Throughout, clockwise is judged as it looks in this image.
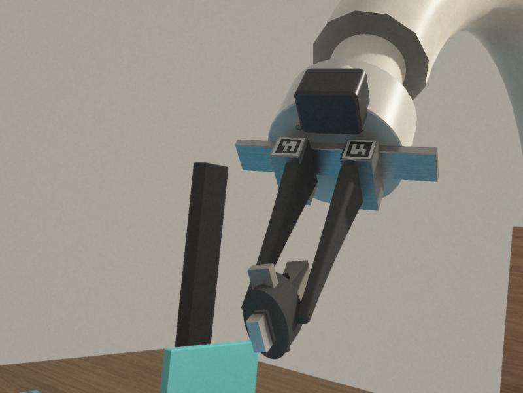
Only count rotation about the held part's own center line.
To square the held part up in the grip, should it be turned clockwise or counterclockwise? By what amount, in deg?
clockwise, 12 degrees
